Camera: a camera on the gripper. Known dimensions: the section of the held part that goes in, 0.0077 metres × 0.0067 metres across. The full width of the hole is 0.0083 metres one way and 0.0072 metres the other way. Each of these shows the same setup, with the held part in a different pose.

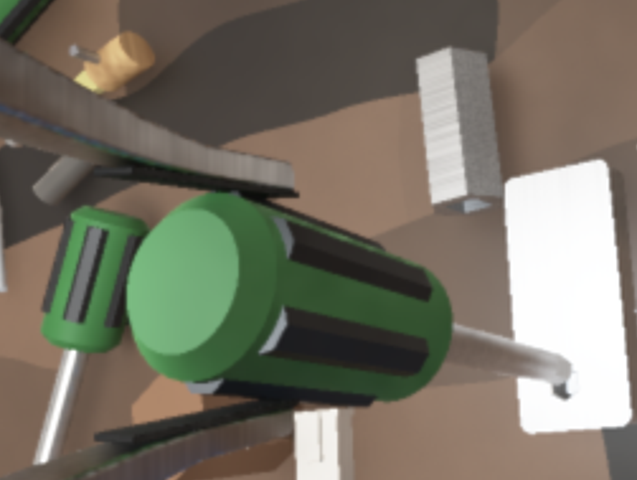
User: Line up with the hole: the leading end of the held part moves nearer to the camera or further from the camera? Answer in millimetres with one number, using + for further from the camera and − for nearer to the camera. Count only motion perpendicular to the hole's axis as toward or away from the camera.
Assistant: 2.3
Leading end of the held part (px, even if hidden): [560, 369]
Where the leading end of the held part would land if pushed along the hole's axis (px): [572, 370]
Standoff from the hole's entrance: 6.6 mm

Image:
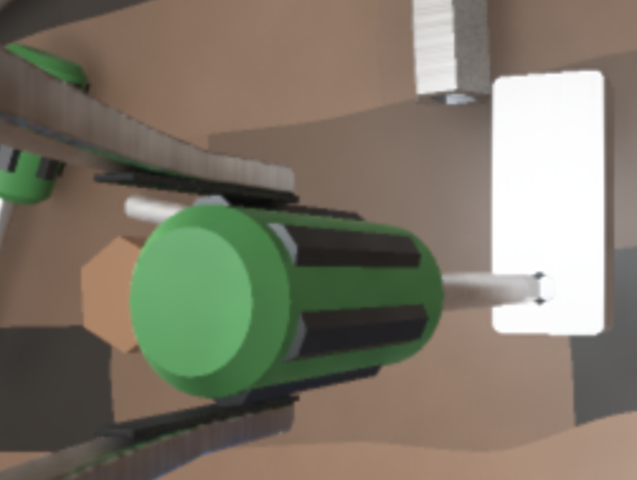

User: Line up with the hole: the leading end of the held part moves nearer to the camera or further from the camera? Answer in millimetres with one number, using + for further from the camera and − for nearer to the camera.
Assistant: 0.0
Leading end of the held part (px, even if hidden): [528, 288]
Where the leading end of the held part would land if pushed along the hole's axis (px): [539, 288]
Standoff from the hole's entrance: 8.0 mm

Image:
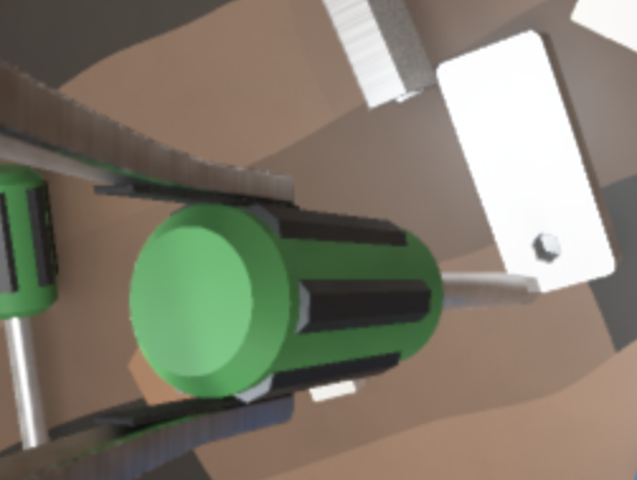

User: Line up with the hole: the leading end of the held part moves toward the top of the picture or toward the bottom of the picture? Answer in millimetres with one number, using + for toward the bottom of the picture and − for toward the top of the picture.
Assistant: -4.4
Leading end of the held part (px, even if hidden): [528, 288]
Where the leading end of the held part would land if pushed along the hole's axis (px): [553, 264]
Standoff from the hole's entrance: 23.5 mm

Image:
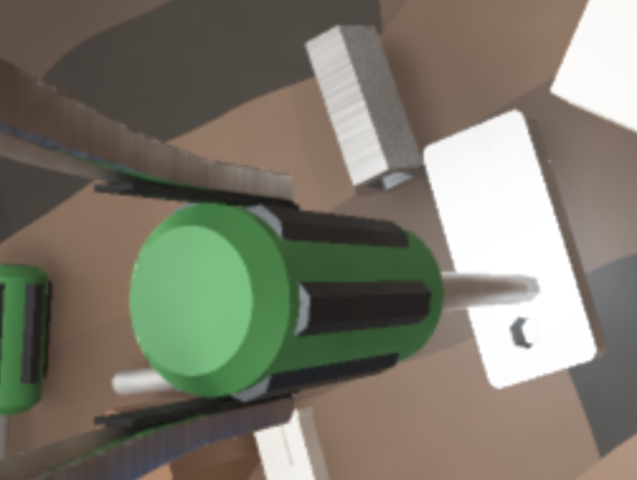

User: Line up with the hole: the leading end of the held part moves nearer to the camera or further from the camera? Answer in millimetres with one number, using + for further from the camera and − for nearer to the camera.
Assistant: 4.8
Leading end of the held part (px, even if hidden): [528, 288]
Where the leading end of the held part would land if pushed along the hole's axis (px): [536, 287]
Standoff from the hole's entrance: 5.4 mm

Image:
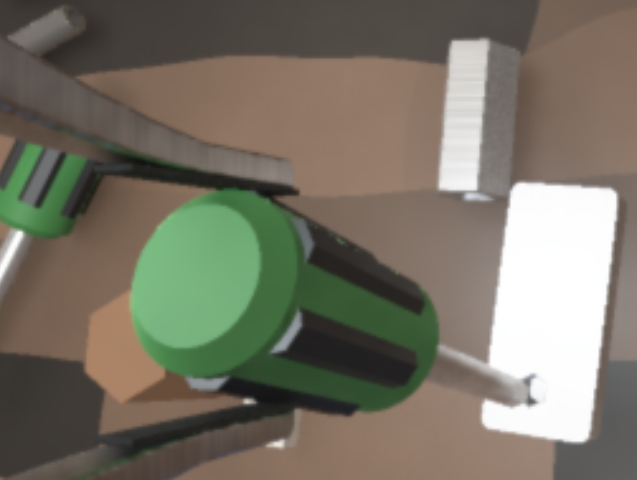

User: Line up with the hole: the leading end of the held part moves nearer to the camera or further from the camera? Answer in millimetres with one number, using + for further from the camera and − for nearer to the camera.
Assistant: 1.8
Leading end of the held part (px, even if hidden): [515, 393]
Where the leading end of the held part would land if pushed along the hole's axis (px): [537, 391]
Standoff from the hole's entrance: 16.2 mm

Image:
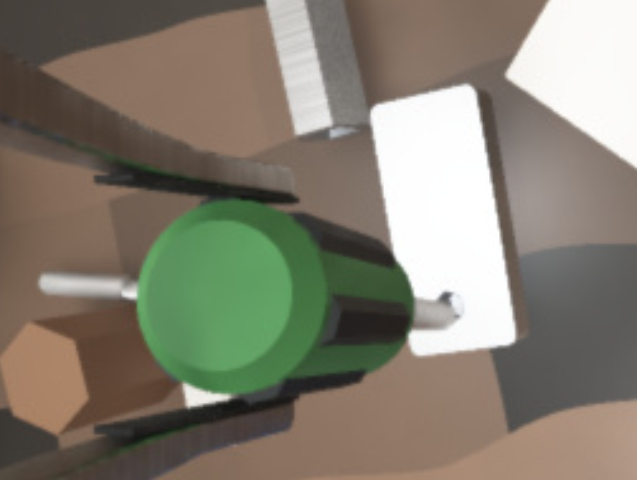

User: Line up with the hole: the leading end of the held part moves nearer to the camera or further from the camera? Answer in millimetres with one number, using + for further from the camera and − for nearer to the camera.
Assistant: 0.9
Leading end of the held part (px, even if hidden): [443, 316]
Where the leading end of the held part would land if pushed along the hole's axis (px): [454, 313]
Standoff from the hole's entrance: 6.4 mm

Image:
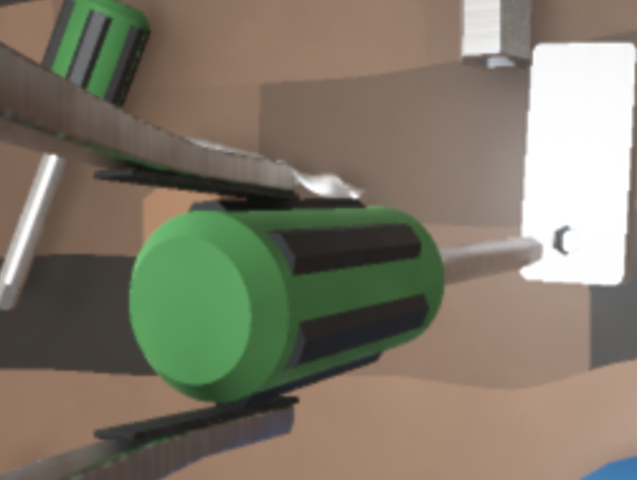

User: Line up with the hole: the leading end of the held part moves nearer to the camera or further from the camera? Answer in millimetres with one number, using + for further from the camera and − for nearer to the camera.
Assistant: 1.3
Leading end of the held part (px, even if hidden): [531, 250]
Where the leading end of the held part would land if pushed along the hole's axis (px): [568, 253]
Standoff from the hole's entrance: 29.1 mm

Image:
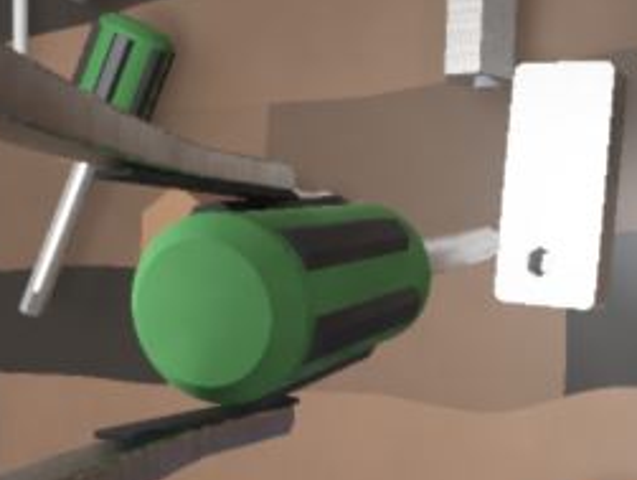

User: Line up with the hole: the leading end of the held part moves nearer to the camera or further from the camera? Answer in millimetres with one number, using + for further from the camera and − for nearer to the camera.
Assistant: -3.1
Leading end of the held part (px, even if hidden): [488, 242]
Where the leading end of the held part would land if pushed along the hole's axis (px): [531, 249]
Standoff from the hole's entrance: 23.4 mm
